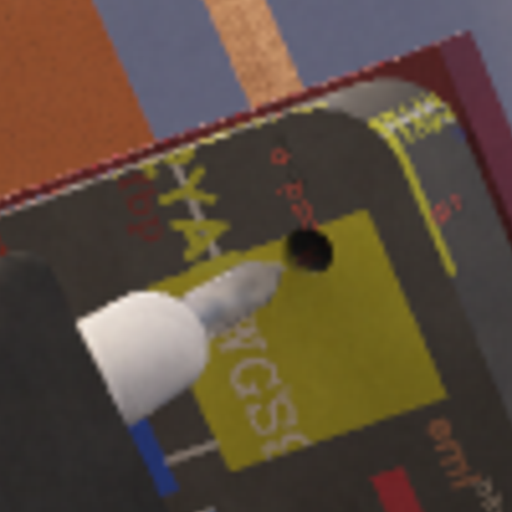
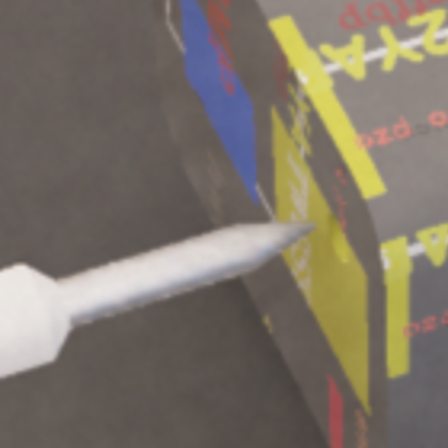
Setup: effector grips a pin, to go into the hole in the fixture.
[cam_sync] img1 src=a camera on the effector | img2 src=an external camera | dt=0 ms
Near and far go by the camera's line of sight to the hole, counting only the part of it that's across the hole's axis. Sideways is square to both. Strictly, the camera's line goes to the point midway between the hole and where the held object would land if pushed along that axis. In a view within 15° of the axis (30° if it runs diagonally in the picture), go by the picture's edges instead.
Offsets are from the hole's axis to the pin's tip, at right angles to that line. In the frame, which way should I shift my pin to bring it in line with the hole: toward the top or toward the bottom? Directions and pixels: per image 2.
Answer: bottom

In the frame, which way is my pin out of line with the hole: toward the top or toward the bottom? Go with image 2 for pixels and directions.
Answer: top

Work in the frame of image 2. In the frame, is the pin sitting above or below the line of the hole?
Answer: Above

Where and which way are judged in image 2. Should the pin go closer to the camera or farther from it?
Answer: Closer

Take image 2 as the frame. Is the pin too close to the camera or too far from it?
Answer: Too far
